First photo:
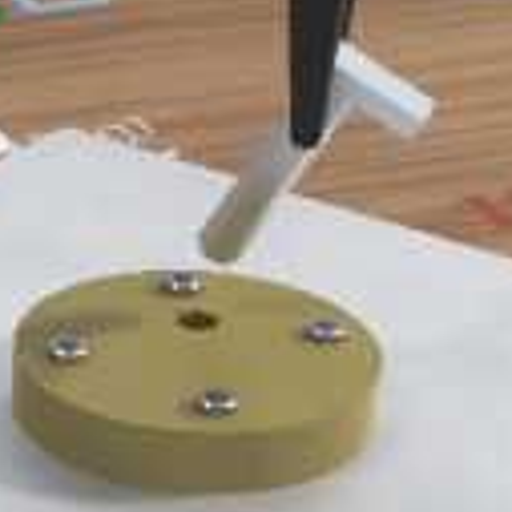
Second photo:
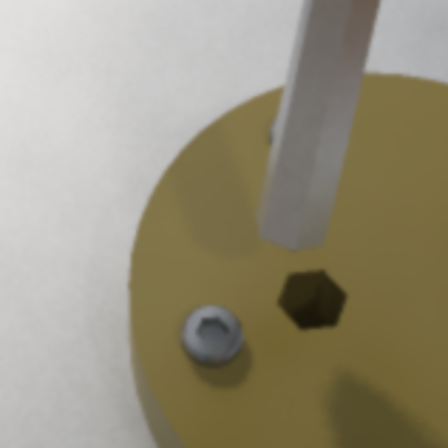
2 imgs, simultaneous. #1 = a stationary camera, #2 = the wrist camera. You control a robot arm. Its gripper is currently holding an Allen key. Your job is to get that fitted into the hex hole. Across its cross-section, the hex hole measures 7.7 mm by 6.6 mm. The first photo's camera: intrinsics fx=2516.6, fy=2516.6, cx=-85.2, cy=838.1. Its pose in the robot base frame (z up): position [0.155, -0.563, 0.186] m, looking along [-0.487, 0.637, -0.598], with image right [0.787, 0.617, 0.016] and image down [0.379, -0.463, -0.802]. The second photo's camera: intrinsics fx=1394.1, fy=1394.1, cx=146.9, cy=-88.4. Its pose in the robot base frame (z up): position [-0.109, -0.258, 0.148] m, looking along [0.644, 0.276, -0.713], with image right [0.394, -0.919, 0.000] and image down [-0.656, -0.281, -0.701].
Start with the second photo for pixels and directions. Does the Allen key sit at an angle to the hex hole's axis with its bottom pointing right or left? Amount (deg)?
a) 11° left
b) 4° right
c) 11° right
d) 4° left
d
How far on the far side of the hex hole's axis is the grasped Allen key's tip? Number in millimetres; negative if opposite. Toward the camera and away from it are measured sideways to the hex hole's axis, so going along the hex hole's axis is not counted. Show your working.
The second photo: bottom at (288, 235), hex hole at (312, 299)
The first photo: bottom at (214, 250), hex hole at (197, 320)
Let g be the gap along the axis, d the offset away from the second photo's camera, and s the offset to the right in the second photo
s ≈ -3.3 mm
In the second photo it looks 5.7 mm out along the axis: 0.49 g + 0.87 d + 0.02 s = 5.7
In the first photo it looks 10.8 mm out along the axis: 0.91 g - 0.14 d - 0.4 s = 10.8
Solving: g = 10.5 mm, d = 0.7 mm
=> 0.7
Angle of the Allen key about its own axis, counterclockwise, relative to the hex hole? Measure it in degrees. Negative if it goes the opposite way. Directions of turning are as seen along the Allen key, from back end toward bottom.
23
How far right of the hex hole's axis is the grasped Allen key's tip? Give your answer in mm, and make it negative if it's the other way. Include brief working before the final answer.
Bottom at (288, 235), hex hole at (312, 299)
Gap along the axis ≈ 10.5 mm
Pushed straight in, it lands at (281, 288)
Its miss has a component of 32.1 px left
Scale that way ≈ 9.6 px/mm
Offset = 32.1 / 9.6 = 3.3 mm
=> -3.3
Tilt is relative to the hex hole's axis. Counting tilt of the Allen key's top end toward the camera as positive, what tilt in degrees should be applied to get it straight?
30°
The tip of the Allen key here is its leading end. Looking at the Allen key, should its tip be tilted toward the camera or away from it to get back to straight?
away
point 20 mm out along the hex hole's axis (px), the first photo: (208, 199)
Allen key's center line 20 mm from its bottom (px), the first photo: (282, 158)
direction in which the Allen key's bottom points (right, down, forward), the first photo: [-0.42, 0.52, 0.74]
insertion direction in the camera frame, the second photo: [0.00, 0.70, 0.71]
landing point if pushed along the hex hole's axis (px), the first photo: (209, 313)
